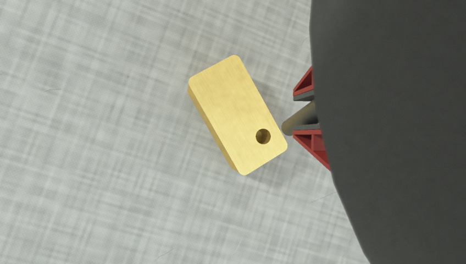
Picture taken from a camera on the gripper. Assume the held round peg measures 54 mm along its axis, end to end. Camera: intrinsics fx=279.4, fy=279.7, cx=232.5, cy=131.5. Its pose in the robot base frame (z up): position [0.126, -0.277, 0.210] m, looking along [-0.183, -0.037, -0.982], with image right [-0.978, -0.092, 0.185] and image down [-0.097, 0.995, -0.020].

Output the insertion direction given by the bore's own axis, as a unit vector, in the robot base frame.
[0.00, 0.00, -1.00]
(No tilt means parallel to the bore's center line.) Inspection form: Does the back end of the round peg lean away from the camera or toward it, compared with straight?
The back end leans 7.1° toward the camera.
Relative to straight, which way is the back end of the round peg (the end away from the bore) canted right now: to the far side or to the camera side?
Camera side
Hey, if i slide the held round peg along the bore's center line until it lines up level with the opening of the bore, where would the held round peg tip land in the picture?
(268, 129)
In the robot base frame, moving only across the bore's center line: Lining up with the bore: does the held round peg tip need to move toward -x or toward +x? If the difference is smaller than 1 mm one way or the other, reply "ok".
+x
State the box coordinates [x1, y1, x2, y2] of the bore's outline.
[255, 128, 270, 144]
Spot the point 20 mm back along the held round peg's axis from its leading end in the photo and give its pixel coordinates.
(299, 121)
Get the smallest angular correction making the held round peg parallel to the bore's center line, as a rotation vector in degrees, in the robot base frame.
[-6, -8, 0]
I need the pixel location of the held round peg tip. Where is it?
(288, 128)
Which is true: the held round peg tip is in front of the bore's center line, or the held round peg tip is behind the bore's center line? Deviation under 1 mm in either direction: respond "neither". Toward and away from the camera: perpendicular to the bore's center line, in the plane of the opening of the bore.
behind
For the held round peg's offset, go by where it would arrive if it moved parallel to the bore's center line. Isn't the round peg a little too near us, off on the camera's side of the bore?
No
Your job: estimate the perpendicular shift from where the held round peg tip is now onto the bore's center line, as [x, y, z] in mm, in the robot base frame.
[3.1, 4.7, 0.0]
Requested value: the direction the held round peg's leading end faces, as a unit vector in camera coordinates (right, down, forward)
[-0.06, 0.14, 0.99]
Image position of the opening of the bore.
(263, 136)
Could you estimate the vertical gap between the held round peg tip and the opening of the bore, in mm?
36
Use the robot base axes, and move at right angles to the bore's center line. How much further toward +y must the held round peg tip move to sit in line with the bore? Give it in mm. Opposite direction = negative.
5
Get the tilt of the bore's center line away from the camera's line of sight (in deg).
16.9
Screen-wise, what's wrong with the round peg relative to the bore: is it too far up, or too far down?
It's too far up on the screen.
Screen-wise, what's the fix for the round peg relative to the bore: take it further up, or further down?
Take it further down on the screen.
